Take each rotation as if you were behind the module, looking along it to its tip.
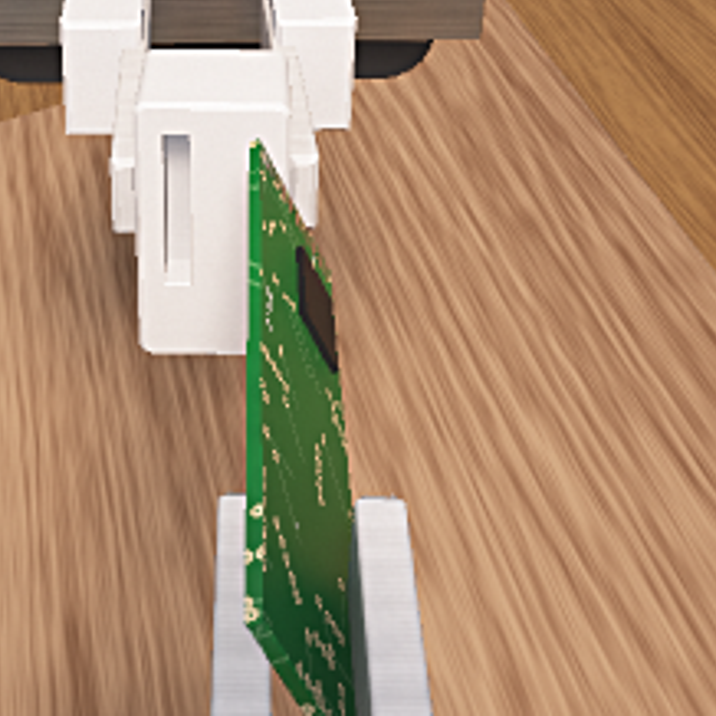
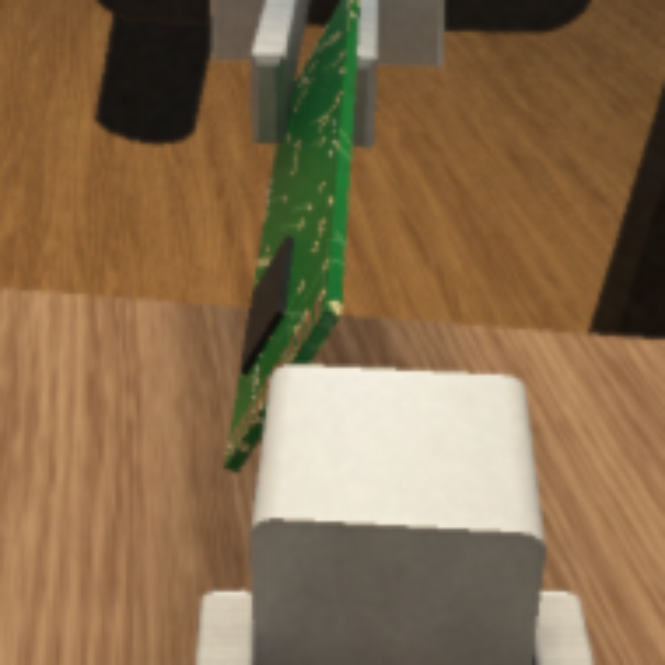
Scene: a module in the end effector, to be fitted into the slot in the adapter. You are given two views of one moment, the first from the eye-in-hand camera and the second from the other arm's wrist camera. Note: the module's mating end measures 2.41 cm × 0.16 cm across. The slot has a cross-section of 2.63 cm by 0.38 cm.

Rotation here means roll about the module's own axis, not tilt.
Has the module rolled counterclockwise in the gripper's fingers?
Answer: yes

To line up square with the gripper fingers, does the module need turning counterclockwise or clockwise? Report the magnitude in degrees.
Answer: clockwise, 25°
